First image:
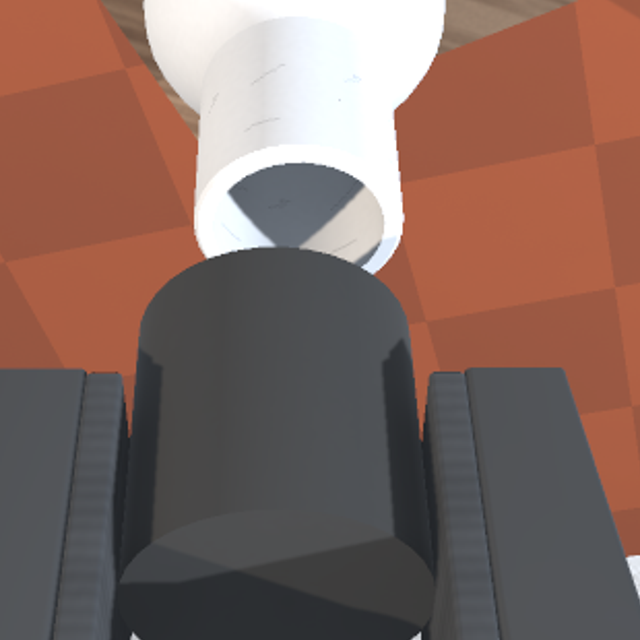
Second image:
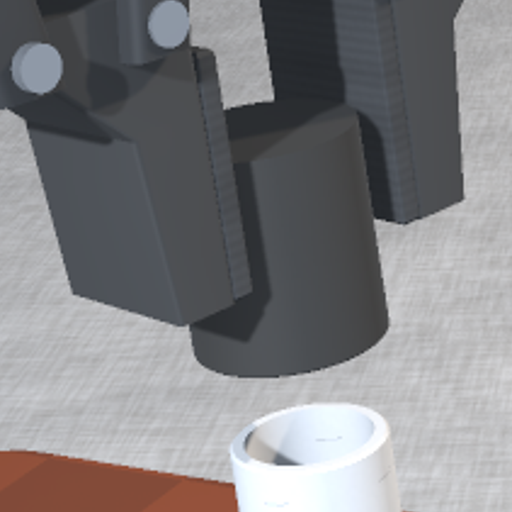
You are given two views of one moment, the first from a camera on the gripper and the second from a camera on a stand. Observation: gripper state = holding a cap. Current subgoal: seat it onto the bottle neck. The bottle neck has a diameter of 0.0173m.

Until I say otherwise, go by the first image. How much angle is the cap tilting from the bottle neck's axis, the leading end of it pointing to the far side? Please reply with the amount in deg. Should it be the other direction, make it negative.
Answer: 0
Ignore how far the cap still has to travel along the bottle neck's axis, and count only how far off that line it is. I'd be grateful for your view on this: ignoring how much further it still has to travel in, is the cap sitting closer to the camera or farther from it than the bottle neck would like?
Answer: farther
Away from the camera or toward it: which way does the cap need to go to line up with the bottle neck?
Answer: toward
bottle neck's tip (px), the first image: [298, 228]
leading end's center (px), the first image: [274, 340]
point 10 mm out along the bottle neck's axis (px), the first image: [300, 316]
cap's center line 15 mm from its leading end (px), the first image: [275, 497]
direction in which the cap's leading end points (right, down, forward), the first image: [-0.01, -0.70, 0.71]
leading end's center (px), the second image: [291, 338]
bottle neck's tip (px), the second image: [308, 435]
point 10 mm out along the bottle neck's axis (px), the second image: [295, 349]
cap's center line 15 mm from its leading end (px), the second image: [270, 206]
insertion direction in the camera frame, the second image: [0.14, 0.96, 0.25]
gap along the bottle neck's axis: 10 mm
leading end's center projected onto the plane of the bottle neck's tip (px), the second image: [305, 422]
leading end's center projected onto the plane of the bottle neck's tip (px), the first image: [274, 253]
